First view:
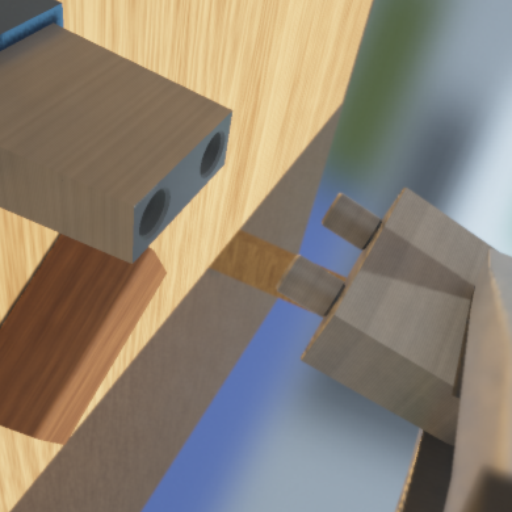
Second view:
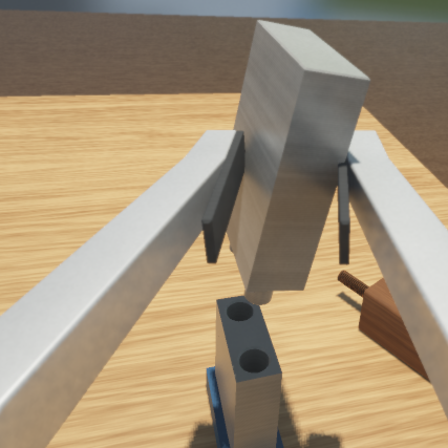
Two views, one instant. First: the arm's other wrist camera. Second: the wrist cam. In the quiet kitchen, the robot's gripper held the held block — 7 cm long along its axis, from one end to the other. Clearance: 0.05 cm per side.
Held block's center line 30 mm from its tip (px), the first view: [439, 319]
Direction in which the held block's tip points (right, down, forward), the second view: [-0.26, 0.89, 0.38]
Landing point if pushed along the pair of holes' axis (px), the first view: [186, 181]
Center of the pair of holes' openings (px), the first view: [185, 182]
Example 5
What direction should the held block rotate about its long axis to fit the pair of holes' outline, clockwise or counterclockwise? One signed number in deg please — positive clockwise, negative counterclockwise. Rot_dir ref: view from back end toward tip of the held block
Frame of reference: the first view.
1
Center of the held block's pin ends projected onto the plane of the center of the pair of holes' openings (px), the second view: [245, 333]
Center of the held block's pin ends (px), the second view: [248, 272]
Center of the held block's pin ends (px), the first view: [309, 237]
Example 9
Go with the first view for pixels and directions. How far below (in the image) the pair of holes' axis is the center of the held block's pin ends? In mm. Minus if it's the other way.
-0.3
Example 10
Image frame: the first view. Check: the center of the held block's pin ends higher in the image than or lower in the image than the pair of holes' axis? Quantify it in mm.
Higher, 0.3 mm
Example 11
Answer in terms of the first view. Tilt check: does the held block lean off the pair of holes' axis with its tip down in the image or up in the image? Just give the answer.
Up
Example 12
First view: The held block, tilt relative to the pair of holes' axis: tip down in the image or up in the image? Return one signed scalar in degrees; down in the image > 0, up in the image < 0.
-8
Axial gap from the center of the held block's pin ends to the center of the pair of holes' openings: 24.1 mm
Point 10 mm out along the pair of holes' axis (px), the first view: [238, 206]
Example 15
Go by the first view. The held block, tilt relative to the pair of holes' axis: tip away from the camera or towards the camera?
Towards
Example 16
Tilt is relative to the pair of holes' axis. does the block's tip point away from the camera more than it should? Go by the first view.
no
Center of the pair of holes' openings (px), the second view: [246, 333]
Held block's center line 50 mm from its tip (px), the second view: [289, 118]
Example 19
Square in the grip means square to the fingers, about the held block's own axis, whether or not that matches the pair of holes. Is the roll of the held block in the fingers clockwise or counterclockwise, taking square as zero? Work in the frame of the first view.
Counterclockwise
